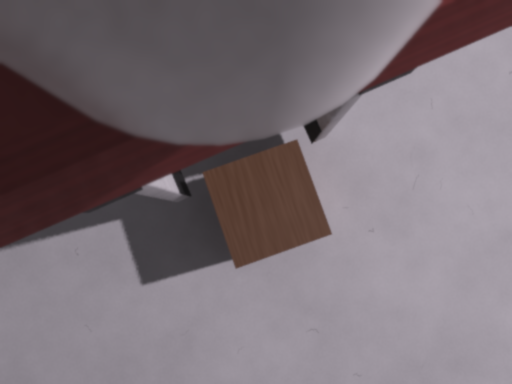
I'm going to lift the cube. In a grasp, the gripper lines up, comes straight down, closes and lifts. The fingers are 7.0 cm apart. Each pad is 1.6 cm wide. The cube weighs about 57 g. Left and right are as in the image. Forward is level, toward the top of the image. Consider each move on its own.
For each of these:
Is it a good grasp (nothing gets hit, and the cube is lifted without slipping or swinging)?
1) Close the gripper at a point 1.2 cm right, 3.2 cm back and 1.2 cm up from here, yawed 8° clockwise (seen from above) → Yes
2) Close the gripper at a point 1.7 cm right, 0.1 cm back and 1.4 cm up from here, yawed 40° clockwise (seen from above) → No
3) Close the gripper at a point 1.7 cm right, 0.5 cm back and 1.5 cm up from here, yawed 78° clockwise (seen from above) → No
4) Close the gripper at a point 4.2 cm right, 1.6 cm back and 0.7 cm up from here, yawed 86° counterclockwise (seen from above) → No
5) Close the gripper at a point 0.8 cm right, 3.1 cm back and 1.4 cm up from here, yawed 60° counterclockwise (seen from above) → Yes
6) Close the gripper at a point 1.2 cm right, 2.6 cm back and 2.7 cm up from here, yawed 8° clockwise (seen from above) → Yes
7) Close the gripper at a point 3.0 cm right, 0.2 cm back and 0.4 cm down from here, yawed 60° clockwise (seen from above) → No
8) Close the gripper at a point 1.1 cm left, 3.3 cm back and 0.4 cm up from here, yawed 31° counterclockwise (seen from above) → No
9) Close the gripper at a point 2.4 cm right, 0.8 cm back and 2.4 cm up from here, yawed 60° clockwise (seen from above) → No
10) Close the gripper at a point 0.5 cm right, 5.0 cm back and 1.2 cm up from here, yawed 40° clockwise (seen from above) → No
